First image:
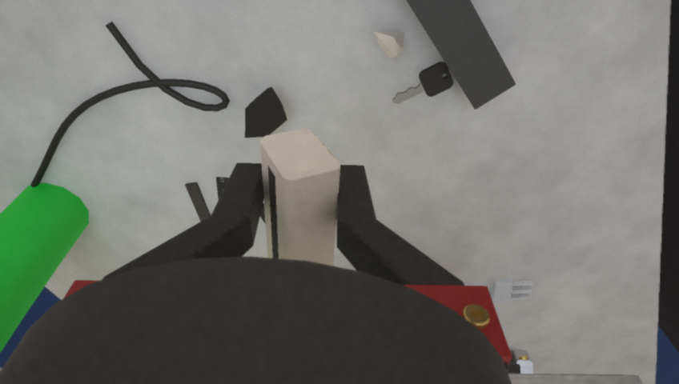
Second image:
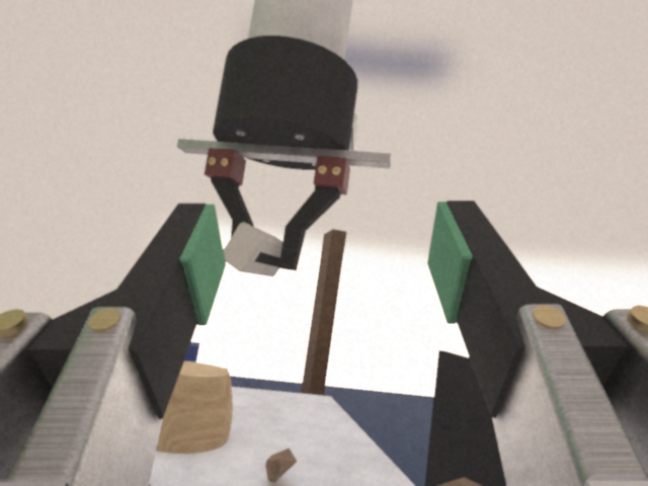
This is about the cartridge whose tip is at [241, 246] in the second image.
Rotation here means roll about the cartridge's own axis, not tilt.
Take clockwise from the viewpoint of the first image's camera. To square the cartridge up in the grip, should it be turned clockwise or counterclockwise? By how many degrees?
Clockwise, 26°
